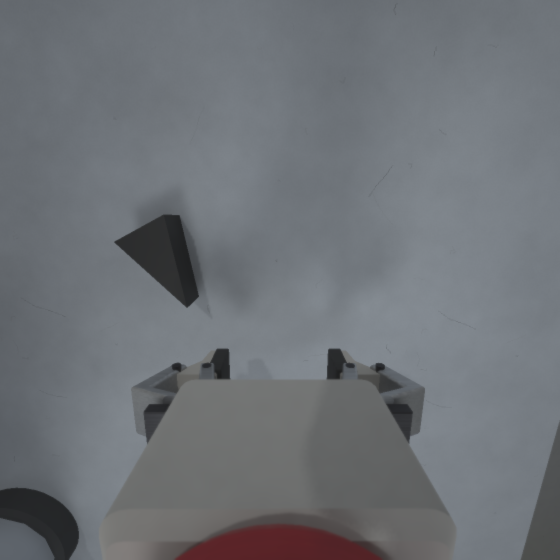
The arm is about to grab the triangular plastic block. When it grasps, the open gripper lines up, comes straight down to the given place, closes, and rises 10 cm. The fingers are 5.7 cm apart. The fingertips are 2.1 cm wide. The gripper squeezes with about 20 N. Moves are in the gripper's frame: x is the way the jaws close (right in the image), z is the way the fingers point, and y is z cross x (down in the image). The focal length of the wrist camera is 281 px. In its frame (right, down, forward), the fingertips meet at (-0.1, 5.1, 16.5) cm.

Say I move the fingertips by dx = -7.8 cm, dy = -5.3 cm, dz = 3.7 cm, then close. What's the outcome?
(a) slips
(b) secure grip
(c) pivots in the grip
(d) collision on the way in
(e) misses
b

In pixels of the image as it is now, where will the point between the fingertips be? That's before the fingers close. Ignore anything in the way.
(163, 266)

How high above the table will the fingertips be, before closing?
1.0 cm

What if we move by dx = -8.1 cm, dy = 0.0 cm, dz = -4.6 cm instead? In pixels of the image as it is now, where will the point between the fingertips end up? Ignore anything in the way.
(88, 422)

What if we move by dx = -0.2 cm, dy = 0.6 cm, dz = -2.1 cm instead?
(274, 398)
